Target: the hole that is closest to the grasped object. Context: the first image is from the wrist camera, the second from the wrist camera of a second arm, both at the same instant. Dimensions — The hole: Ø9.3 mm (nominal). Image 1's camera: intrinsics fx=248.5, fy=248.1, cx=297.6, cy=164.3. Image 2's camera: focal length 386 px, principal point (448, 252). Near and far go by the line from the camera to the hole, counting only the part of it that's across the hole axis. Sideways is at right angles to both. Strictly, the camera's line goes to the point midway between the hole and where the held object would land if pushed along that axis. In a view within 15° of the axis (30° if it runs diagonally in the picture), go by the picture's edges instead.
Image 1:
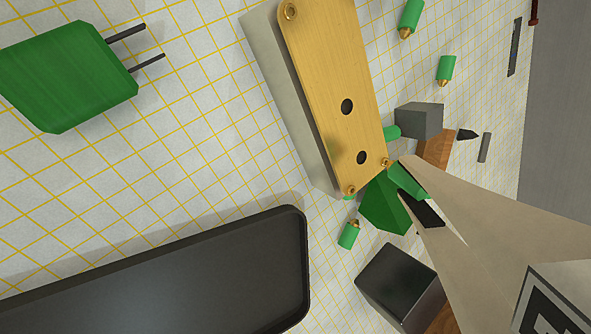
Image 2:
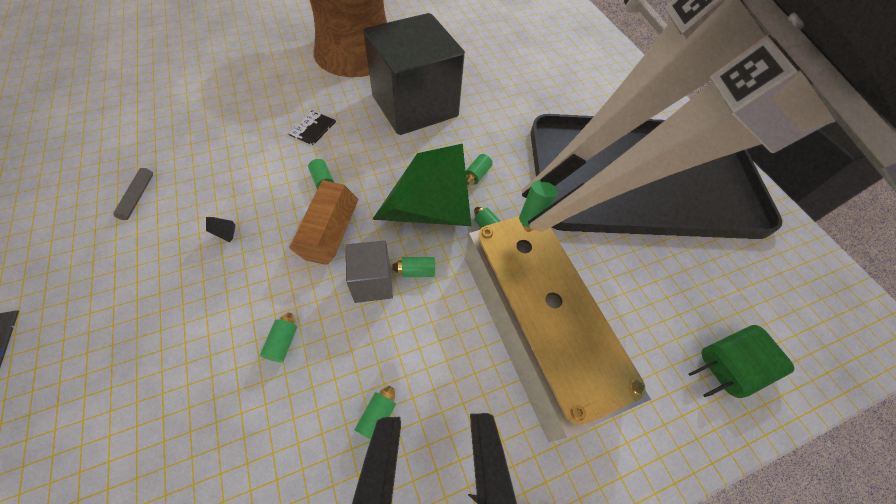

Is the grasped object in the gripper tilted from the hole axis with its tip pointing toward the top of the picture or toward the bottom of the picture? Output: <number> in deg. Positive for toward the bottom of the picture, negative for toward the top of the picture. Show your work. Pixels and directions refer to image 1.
Tip at (388, 163)
20 mm back along its center line: (415, 182)
If it were straight, that would be at (420, 173)
The difference has a component of 10.5 px toward the bottom of the picture
At about 1.92 px/mm, that's 10.5 / 1.92 = 5.5 mm
Its back end leans asin(5.5 / 20) = 16° that way, so its tip points toward the top of the picture
Answer: -16
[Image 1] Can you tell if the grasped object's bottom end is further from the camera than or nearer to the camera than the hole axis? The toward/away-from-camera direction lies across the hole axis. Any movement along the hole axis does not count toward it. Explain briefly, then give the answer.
Image 1: tip at (388, 163), hole at (361, 157)
Image 2: tip at (527, 229), hole at (524, 246)
Let g be the gap along the axis, d the offset away from image 1's camera, and s the offset downward in image 1
s ≈ -1.9 mm
In image 1 it looks 15.7 mm out along the axis: 0.75 g + 0.66 d = 15.7
In image 2 it looks -2.0 mm across the axis (right is positive): -1.0 d = -2.0
Solving: g = 19.2 mm, d = 2.0 mm
Answer: Further
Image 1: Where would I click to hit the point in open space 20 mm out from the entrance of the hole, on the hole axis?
(386, 165)
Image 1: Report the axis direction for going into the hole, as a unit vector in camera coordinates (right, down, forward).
[-0.53, -0.27, 0.81]
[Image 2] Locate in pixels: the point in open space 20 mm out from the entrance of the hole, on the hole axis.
(532, 227)
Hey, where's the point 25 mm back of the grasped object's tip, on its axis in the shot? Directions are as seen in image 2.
(543, 192)
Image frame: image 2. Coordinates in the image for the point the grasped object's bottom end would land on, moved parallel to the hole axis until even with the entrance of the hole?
(520, 247)
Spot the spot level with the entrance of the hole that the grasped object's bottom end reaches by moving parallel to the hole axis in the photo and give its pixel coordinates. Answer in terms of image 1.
(364, 155)
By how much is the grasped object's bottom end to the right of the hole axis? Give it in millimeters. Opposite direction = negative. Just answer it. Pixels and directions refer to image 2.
-2.0
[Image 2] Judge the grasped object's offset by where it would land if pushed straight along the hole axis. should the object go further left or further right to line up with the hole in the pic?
further right
